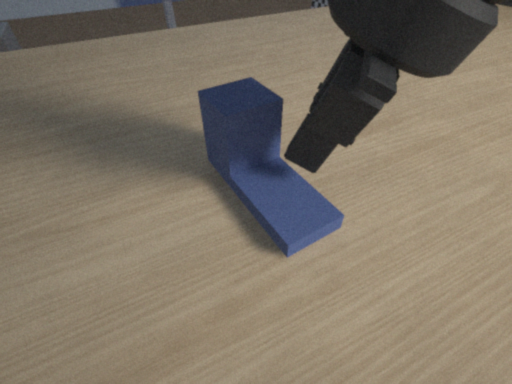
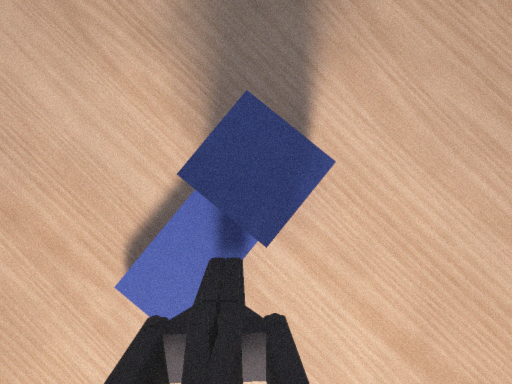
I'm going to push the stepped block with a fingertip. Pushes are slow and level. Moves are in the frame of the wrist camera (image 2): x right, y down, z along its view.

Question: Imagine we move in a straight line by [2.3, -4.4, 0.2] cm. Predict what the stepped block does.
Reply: It slides, and turns counterclockwise by about 30° (seen from above).

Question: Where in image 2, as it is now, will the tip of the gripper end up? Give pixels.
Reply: [272, 190]

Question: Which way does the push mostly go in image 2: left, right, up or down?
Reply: up

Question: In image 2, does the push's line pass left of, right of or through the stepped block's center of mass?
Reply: Right of it

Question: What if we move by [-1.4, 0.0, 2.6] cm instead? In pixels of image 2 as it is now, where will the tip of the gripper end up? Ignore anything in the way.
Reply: [207, 266]

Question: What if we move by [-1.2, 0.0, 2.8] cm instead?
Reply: [210, 265]

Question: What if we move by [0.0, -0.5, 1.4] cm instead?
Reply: [229, 263]

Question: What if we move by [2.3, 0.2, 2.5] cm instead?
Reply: [270, 270]

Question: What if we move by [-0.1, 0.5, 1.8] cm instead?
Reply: [228, 279]
